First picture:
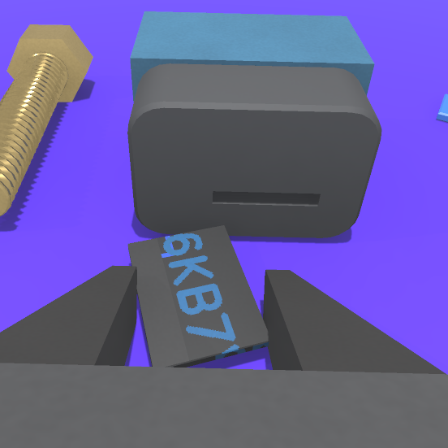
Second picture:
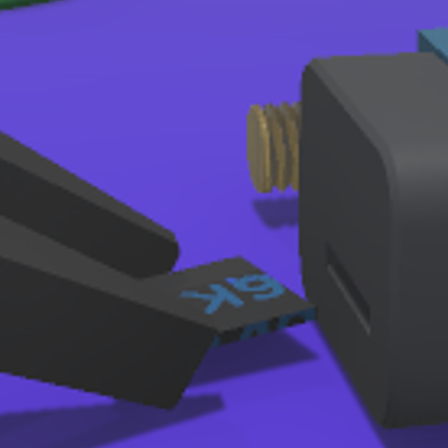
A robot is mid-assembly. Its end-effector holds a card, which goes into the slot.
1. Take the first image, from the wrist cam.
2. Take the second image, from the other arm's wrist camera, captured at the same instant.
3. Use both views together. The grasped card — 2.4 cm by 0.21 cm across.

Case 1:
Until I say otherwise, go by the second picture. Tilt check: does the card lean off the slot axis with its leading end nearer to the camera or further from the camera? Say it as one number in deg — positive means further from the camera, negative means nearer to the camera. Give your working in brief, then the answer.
If it were straight, the card would be seen about 79° from end-on
It's seen about 65° from end-on
Its back end leans 79 - 65 = 14° nearer to the camera, so its leading end points further from the camera
Answer: 14
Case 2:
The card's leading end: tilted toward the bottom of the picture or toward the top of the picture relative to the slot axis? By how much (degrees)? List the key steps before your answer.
Leading end at [278, 286]
10 mm back along its center line: [218, 301]
If it were straight, that would be at [212, 291]
The difference has a component of 10.4 px toward the bottom of the picture
At about 6.76 px/mm, that's 10.4 / 6.76 = 1.5 mm
Its back end leans asin(1.5 / 10) = 9° that way, so its leading end points toward the top of the picture
Answer: up, 9 degrees
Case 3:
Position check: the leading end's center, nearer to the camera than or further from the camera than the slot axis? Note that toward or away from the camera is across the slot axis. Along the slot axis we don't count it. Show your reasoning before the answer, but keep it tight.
The second picture: leading end at [278, 286], slot at [347, 285]
The first picture: leading end at [176, 236], slot at [265, 198]
Let g be the gap along the axis, d the offset away from the second picture's camera, and s the offset downward in the second picture
s ≈ -0.7 mm
In the second picture it looks 10.4 mm out along the axis: 0.98 g + 0.22 d = 10.4
In the first picture it looks -22.6 mm across the axis (right is positive): -0.98 d + 0.2 s = -22.6
Solving: g = 5.5 mm, d = 22.9 mm
Answer: further
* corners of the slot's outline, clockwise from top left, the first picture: [212, 191], [320, 193], [317, 206], [212, 203]
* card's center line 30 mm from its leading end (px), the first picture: [211, 348]
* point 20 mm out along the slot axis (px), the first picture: [274, 262]
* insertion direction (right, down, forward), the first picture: [0.02, -0.60, 0.80]
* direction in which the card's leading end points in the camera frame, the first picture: [-0.27, -0.62, 0.74]
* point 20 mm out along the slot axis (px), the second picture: [205, 297]
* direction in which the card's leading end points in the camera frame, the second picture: [0.84, -0.22, 0.50]
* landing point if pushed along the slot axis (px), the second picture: [313, 283]
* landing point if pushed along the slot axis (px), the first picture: [178, 220]
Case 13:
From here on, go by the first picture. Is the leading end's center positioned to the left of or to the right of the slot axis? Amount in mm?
left, 21.9 mm
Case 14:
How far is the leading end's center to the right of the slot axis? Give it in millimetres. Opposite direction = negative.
-21.9
